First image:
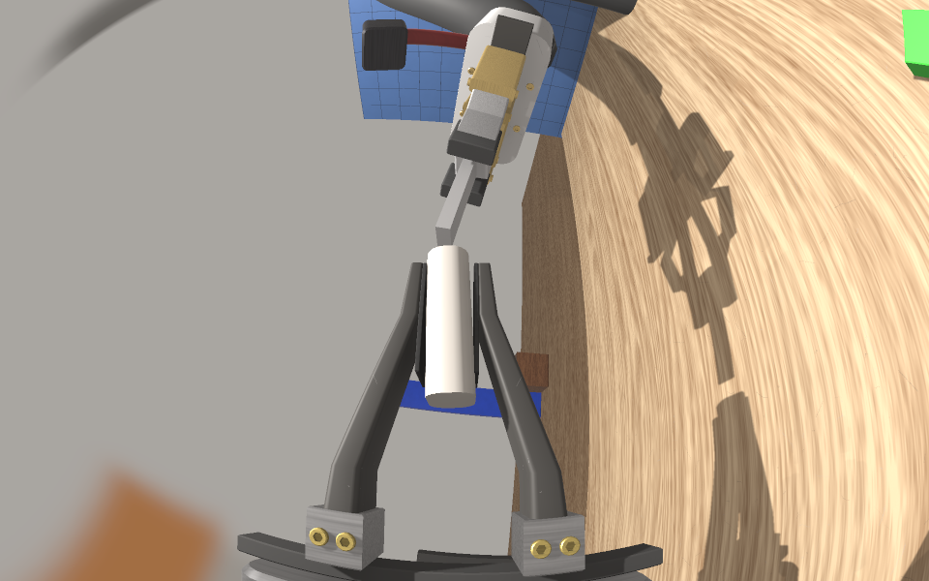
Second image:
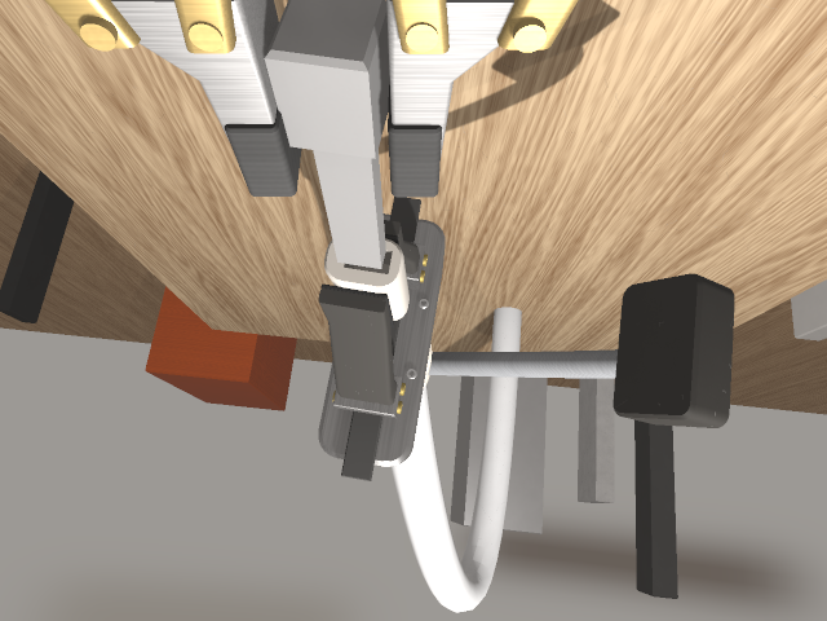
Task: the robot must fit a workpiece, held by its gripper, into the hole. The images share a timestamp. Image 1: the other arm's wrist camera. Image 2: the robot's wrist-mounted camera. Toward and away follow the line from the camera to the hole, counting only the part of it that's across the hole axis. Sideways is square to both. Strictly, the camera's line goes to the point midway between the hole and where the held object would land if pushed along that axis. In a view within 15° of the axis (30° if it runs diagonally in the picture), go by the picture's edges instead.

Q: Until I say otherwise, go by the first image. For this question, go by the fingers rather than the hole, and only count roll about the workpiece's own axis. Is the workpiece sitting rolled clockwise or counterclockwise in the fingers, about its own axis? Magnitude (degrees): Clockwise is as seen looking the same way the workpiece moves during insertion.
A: Clockwise, 10°
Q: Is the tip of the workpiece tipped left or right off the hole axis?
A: Left
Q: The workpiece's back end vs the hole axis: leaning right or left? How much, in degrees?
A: Right, 16°
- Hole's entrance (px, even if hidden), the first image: (450, 260)
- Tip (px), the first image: (443, 237)
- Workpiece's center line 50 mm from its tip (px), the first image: (471, 164)
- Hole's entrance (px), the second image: (368, 259)
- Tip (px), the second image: (361, 256)
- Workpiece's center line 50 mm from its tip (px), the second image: (342, 120)
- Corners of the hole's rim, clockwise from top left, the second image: (348, 243), (392, 250), (388, 274), (343, 267)
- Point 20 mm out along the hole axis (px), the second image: (360, 237)
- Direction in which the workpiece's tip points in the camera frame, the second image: [0.00, 0.45, 0.90]
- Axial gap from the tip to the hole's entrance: 11.5 mm
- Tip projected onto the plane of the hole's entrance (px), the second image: (366, 267)
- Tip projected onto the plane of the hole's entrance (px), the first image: (443, 260)
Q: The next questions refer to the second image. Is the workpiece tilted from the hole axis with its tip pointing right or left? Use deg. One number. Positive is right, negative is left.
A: -7
